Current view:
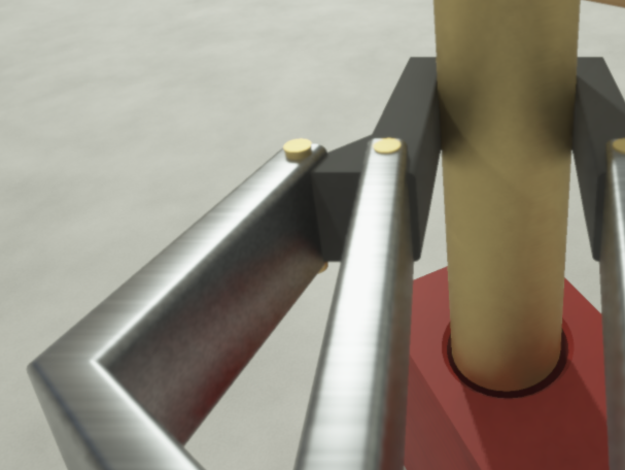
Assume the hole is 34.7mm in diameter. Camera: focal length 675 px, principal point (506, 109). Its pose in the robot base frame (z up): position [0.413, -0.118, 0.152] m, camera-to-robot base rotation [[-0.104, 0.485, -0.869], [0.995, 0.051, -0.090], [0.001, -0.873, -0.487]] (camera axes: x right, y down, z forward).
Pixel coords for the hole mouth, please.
(507, 342)
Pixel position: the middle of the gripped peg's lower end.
(506, 344)
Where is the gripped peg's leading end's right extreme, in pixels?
(560, 344)
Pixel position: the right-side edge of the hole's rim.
(568, 342)
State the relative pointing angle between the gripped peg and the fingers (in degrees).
86°
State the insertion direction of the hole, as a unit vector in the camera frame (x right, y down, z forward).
[0.00, 0.87, 0.49]
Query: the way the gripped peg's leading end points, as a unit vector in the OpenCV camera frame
[0.00, 0.87, 0.49]
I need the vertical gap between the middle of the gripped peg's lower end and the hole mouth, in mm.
1 mm
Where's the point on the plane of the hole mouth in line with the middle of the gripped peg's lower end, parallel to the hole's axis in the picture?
(506, 348)
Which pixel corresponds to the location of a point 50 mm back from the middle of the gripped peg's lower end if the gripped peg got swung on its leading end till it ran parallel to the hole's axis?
(506, 200)
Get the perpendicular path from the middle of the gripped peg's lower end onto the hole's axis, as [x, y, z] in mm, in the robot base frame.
[-2.1, 0.3, 0.0]
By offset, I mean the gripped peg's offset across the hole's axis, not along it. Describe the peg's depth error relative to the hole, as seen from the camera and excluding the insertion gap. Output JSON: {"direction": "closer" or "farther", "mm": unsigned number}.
{"direction": "closer", "mm": 2}
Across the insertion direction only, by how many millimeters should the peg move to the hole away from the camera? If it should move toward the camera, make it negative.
+2 mm
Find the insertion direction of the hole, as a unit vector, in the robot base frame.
[0.00, 0.00, -1.00]
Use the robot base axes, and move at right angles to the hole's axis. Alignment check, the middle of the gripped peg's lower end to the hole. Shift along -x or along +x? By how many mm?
-x, 2 mm
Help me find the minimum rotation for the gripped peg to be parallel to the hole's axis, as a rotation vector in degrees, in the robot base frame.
[0, 0, 0]
